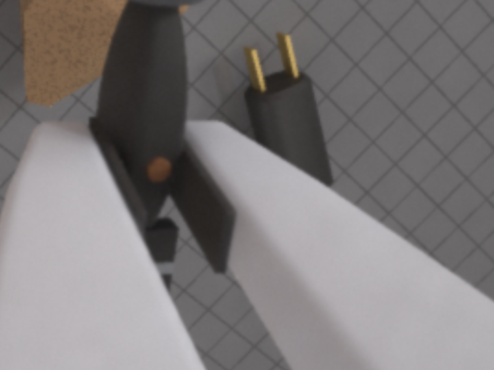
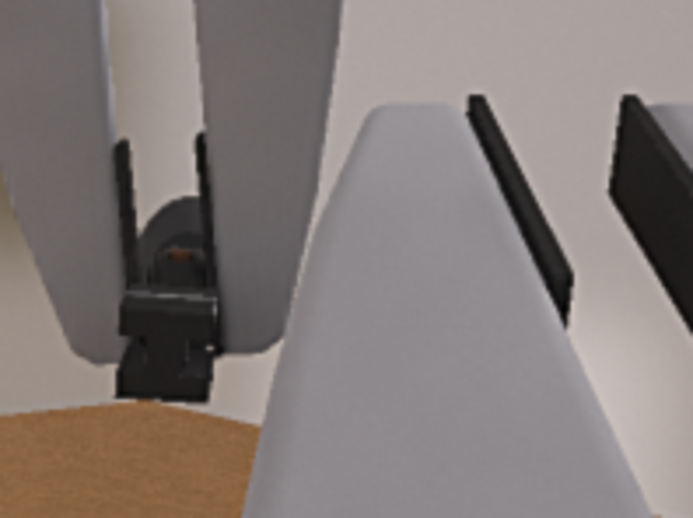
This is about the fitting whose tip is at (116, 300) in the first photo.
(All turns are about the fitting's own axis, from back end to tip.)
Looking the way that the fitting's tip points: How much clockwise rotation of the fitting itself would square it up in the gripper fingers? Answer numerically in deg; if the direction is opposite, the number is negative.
8
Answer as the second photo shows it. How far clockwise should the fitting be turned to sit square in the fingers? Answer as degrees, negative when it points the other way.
-8
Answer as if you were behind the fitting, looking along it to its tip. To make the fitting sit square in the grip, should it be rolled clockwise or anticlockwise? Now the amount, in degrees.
8° clockwise
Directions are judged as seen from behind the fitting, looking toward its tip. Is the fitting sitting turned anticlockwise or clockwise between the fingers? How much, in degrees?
8° anticlockwise
